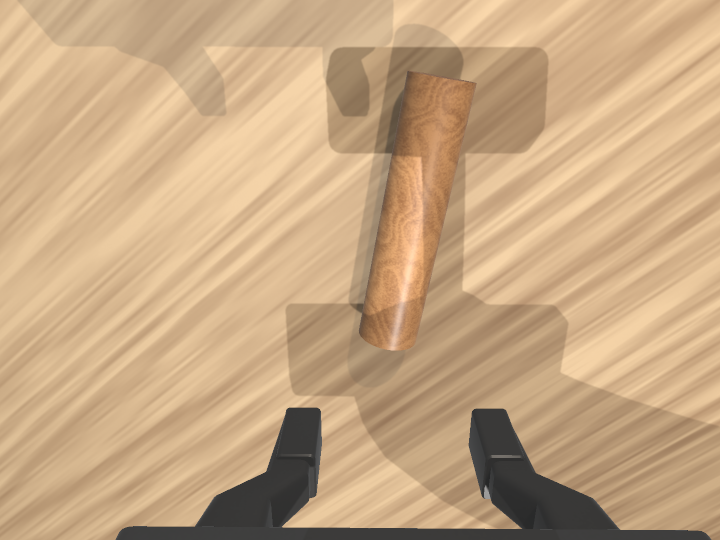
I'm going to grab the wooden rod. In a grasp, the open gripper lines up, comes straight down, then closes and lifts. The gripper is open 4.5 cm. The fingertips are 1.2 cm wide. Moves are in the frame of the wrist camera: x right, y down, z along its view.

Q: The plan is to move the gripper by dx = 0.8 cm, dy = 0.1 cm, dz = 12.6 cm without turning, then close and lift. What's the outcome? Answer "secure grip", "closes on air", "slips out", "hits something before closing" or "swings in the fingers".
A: closes on air

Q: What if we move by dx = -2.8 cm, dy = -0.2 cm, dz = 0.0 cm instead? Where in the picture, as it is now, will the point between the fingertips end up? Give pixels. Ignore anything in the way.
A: (305, 419)

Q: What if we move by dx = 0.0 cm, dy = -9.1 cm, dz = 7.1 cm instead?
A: (384, 171)
